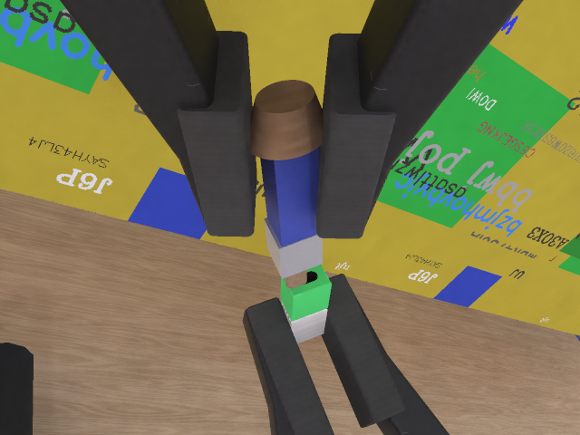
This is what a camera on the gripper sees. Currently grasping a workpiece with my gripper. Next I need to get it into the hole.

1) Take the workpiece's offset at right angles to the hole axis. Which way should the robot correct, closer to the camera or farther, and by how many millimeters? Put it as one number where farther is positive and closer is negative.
+1.9 mm
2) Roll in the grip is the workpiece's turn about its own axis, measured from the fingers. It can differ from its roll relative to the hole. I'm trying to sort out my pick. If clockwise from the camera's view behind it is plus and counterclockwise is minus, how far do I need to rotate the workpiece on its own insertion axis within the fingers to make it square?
23.5°
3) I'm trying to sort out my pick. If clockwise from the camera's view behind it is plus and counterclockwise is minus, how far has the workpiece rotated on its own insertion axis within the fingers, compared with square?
-23.5°
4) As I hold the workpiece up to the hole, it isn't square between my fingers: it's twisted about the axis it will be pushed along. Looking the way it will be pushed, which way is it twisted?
Counterclockwise
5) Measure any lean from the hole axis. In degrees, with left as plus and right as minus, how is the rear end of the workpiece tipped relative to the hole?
+4.0°
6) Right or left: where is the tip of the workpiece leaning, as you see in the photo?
right
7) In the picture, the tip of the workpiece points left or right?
right
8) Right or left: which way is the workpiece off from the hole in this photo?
It's off to the left.
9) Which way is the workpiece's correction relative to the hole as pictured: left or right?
Right
